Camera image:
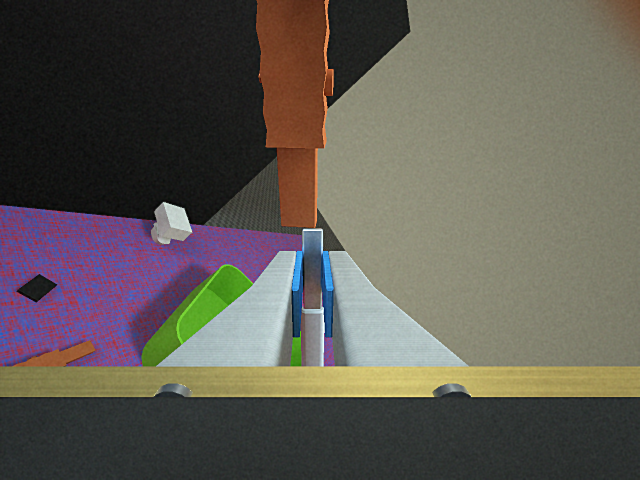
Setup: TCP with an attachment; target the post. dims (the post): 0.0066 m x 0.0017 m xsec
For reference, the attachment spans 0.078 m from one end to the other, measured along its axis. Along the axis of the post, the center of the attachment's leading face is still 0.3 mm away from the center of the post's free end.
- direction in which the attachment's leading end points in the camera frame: [0.00, 0.86, 0.52]
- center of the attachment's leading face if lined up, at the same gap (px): (312, 227)
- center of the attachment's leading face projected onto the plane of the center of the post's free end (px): (299, 224)
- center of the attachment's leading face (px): (299, 223)

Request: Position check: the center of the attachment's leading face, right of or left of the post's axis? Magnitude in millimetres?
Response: 4.1 mm left

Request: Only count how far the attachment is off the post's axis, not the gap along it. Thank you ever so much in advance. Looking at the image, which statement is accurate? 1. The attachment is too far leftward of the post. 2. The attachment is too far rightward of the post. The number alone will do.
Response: 1
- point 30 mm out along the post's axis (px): (312, 123)

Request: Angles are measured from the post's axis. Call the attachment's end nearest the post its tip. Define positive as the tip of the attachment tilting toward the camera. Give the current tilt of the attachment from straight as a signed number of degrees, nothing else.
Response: -3

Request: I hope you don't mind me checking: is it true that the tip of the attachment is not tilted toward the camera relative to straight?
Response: Yes

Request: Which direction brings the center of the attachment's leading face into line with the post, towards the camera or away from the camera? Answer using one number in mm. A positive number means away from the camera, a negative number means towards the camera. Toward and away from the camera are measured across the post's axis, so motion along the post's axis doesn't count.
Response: -3.4

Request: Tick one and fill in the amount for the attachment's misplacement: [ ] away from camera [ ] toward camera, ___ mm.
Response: Away from camera, 3.4 mm

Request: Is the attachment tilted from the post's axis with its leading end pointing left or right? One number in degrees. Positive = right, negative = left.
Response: 0
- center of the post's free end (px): (312, 228)
